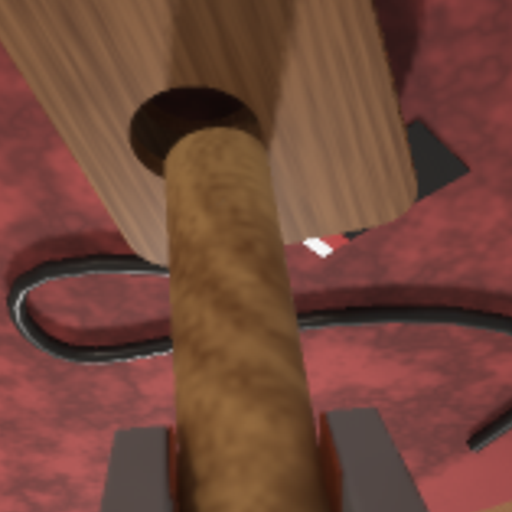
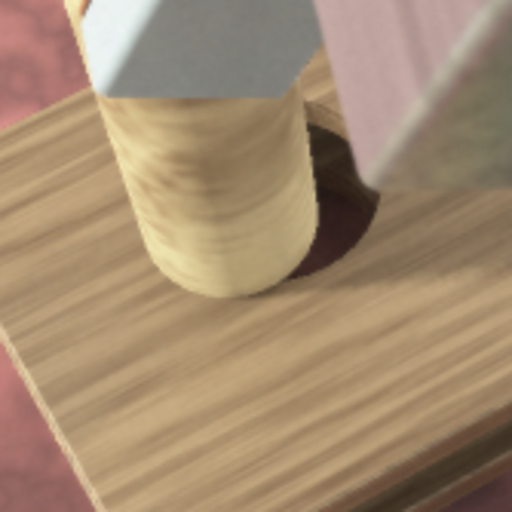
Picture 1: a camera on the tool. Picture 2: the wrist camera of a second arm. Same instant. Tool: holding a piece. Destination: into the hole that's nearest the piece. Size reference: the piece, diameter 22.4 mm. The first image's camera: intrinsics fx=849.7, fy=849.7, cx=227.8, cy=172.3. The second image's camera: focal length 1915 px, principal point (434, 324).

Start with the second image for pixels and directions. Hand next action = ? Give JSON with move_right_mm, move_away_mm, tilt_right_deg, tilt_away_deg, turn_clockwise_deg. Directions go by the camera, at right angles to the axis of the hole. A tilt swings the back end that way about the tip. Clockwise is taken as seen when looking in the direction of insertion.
{"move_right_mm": 6.1, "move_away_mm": 4.4, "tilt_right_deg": 0, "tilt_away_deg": 6, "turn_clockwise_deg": 0}
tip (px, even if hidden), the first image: (216, 163)
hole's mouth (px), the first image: (195, 138)
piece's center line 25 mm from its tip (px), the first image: (226, 252)
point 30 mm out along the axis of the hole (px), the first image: (189, 246)
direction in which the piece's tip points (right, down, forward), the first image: [-0.09, -0.70, 0.71]
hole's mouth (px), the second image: (272, 187)
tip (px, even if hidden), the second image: (230, 220)
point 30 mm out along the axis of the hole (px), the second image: (248, 51)
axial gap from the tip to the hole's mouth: 1 mm
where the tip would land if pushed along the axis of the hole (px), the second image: (231, 224)
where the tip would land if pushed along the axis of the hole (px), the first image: (216, 159)
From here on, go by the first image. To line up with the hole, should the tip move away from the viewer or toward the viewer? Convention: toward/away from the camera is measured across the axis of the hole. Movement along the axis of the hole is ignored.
toward
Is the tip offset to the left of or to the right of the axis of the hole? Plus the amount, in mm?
5 mm right
